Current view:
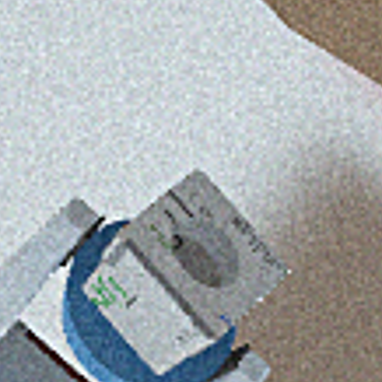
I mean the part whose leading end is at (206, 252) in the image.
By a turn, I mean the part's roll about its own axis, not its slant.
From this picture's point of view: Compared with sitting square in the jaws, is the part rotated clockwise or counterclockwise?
Clockwise
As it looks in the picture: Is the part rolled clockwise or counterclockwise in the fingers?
Clockwise
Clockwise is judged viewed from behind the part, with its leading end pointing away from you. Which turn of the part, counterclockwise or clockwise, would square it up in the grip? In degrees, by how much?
9° clockwise
